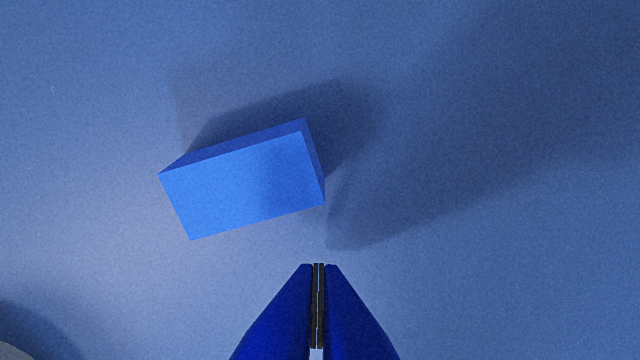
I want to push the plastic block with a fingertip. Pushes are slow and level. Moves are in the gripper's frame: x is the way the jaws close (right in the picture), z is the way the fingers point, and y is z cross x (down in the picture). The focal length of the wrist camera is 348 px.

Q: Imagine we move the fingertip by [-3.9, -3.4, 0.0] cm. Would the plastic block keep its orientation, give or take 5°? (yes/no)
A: no

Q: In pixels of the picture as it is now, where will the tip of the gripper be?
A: [216, 200]

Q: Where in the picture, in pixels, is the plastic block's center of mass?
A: [249, 177]
